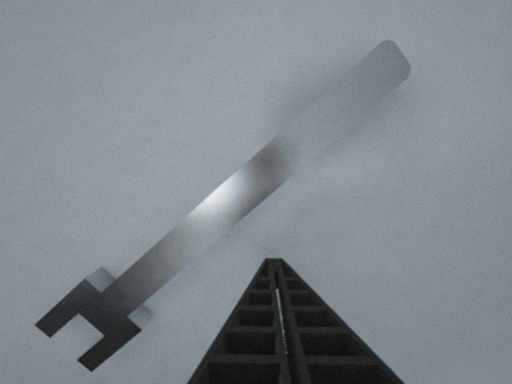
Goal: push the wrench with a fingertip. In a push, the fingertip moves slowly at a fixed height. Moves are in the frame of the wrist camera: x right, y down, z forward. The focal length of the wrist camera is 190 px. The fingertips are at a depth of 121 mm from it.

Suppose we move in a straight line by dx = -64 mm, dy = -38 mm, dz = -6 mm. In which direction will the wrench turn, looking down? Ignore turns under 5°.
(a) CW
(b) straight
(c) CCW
c
